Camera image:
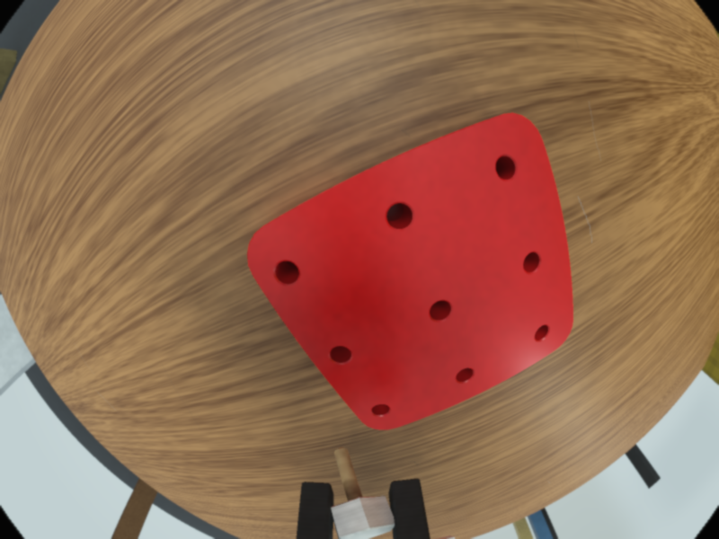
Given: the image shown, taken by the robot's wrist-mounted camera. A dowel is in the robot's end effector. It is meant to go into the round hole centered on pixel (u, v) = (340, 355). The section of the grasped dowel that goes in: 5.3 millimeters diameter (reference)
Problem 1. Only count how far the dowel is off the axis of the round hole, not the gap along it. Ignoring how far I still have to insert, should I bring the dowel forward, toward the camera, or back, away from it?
I should bring it forward.

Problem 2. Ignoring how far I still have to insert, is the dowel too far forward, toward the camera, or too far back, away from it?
It's too far back.

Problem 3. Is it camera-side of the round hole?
No.

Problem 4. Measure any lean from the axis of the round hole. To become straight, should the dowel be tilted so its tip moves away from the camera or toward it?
It should be tilted so its tip moves away from the camera.

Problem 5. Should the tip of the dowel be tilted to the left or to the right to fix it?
The tip should be tilted to the right.

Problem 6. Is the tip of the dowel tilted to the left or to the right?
The tip is tilted to the left.

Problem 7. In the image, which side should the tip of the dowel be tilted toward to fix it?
Right
